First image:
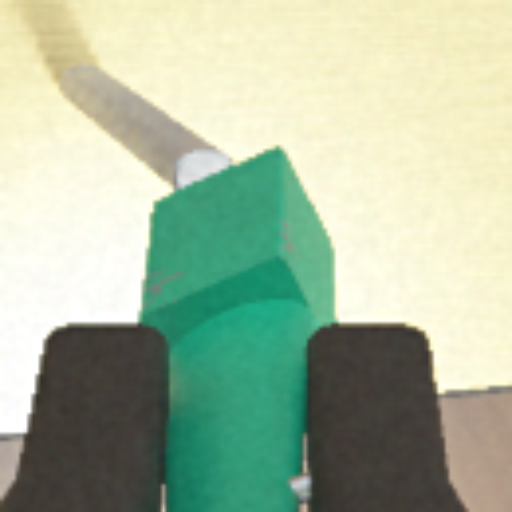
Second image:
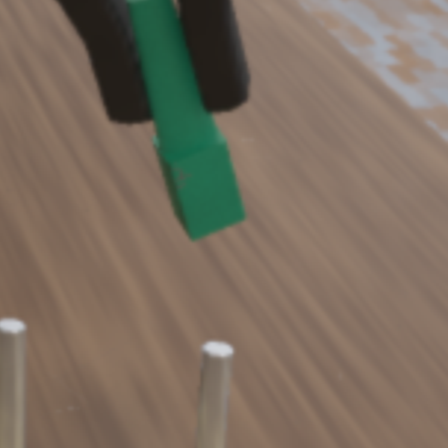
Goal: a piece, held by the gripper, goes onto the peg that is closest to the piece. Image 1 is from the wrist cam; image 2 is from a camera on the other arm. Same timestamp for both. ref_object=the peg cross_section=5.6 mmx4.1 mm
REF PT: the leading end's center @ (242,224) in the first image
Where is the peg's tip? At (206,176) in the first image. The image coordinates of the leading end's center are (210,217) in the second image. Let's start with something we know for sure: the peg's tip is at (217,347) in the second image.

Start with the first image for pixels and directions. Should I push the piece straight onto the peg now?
Not yet. Tilt the piece's back end 13 degrees to the right and 14 degrees toward the top of the picture, pivoting on its leading end. Turn it 26 degrees clockwise, as seen from its back end. Shift the piece 3.1 mm to the right and 0.9 mm toward the bottom of the picture. Then guide it straight on.

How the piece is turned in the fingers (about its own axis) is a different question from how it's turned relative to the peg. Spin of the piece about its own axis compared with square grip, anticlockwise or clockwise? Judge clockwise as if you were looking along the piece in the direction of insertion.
anticlockwise

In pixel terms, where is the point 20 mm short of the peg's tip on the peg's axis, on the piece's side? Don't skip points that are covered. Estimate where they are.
(261,219)

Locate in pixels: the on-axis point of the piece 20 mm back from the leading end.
(238,357)

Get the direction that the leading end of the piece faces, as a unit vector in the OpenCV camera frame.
[0.00, -0.24, 0.97]

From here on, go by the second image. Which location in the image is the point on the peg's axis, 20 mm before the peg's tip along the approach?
(224,255)

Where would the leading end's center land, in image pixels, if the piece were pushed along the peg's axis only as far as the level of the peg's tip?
(201,342)

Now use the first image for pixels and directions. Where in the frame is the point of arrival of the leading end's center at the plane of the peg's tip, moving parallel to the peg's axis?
(170,166)
